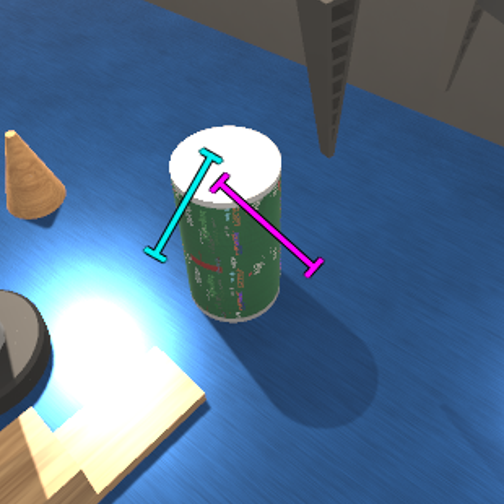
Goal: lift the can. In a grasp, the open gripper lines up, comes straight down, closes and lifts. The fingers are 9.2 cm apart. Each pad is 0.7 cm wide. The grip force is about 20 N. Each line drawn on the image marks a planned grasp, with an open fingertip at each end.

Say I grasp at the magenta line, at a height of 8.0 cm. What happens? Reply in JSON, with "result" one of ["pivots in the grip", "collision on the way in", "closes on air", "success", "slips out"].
{"result": "collision on the way in"}
